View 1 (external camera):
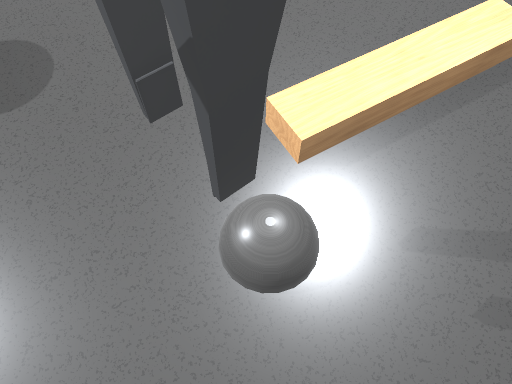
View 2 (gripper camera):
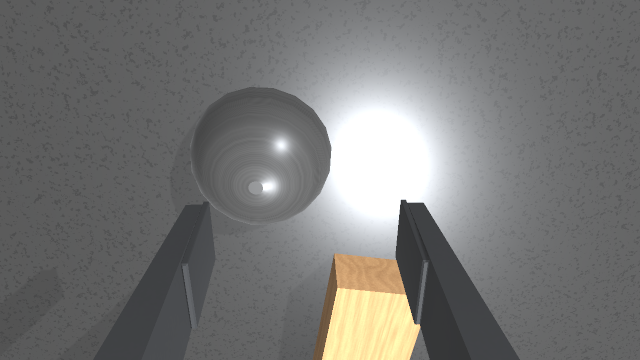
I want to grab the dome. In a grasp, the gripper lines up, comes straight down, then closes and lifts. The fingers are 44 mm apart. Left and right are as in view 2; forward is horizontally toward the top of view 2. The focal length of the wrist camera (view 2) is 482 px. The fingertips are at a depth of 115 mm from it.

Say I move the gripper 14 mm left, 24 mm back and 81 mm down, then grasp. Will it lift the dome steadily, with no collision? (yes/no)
no
